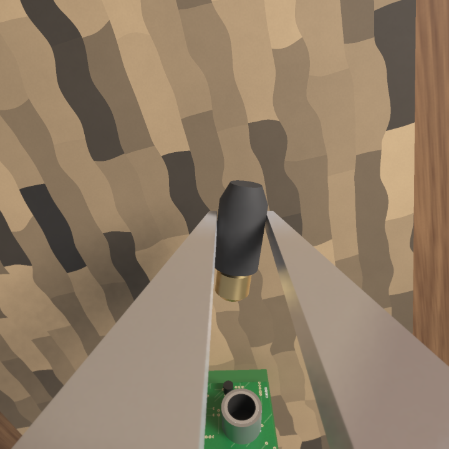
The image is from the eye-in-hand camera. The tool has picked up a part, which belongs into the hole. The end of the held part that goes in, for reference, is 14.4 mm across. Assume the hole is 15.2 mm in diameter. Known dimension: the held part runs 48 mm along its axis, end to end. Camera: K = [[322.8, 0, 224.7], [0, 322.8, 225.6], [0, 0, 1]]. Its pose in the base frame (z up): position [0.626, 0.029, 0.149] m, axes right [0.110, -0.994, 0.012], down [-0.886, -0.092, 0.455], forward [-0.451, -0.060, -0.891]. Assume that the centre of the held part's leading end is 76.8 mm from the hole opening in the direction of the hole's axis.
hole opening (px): (241, 406)
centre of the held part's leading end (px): (231, 295)
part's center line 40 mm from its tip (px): (243, 204)
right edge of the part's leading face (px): (242, 296)
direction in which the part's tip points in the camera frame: [-0.11, 0.94, 0.32]
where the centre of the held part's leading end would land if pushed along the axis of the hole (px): (233, 409)
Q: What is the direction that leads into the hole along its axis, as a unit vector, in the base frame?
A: [-0.99, -0.13, 0.00]
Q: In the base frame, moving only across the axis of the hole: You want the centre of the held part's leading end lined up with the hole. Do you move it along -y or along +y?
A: -y
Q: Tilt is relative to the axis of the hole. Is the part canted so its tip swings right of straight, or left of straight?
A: Left
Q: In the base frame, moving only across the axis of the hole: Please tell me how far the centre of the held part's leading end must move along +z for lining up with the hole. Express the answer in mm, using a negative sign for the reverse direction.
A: -2
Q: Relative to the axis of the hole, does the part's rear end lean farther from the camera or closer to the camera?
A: farther
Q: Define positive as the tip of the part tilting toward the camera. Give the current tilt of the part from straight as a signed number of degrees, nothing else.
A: 9
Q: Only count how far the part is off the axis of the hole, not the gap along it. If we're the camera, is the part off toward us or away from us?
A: toward us
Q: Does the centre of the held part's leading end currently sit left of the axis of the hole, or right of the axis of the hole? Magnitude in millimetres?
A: left, 4 mm
